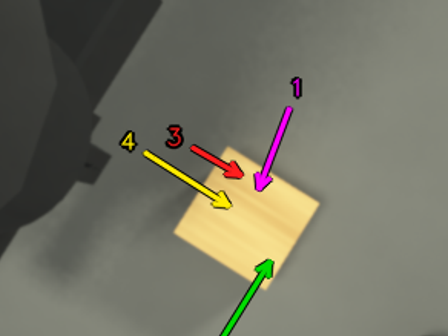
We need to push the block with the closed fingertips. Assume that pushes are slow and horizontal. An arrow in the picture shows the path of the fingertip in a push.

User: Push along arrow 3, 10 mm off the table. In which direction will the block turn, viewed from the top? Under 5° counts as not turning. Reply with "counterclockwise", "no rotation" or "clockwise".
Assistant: clockwise

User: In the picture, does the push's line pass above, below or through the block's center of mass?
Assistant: Above it

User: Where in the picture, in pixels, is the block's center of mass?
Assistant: (248, 218)

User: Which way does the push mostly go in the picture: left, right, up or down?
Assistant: right

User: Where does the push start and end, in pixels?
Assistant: From (193, 147) to (239, 175)
